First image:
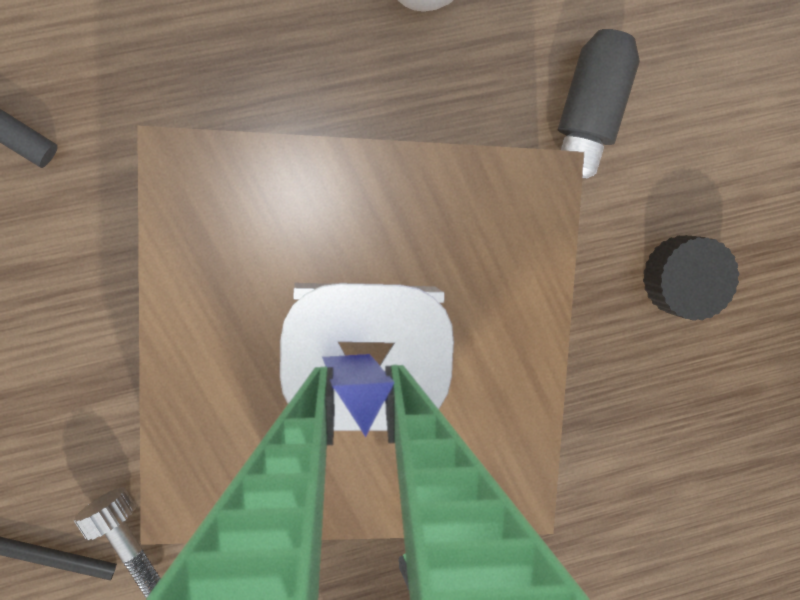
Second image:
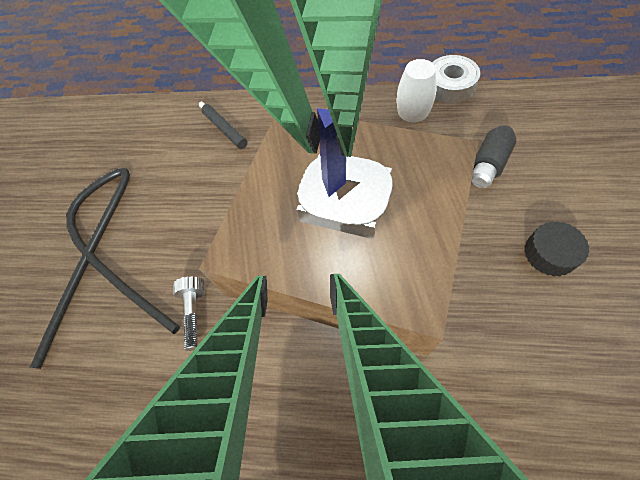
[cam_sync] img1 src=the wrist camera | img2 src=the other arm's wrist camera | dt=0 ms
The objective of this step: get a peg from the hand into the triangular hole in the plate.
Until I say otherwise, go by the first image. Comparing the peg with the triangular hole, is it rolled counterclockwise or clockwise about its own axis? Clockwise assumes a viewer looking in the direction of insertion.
Counterclockwise
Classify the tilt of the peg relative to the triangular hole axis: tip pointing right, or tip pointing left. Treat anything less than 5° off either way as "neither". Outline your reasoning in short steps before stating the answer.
Tip at (346, 369)
30 mm back along its center line: (356, 387)
If it were straight, that would be at (354, 398)
The difference has a component of 2.1 px right
At about 4.04 px/mm, that's 2.1 / 4.04 = 0.5 mm
Its rear end leans asin(0.5 / 30) = 1° that way, so its tip points left
Answer: neither
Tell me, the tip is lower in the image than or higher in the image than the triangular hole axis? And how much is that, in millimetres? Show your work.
Tip at (346, 369), triangular hole at (365, 358)
Gap along the axis ≈ 1.5 mm
Pushed straight in, it lands at (345, 367)
Its miss has a component of 8.6 px down in the image
Scale that way ≈ 3.34 px/mm
Offset = 8.6 / 3.34 = 2.6 mm
Answer: 2.6 mm lower
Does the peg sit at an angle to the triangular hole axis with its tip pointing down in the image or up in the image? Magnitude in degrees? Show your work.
Tip at (346, 369)
30 mm back along its center line: (356, 387)
If it were straight, that would be at (354, 398)
The difference has a component of 11.2 px up in the image
At about 3.92 px/mm, that's 11.2 / 3.92 = 2.9 mm
Its rear end leans asin(2.9 / 30) = 6° that way, so its tip points down in the image
Answer: 6° down
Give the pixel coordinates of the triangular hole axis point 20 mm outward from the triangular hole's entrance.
(373, 375)
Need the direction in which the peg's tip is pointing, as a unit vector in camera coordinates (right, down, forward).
[-0.16, -0.05, 0.99]
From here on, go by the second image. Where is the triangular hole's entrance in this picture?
(343, 186)
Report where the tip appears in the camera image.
(332, 186)
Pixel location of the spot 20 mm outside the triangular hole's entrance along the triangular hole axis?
(342, 163)
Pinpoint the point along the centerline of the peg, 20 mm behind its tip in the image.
(331, 160)
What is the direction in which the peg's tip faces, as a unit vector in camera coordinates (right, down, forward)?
[0.05, 0.53, 0.85]
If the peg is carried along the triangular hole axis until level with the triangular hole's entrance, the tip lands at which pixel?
(332, 188)
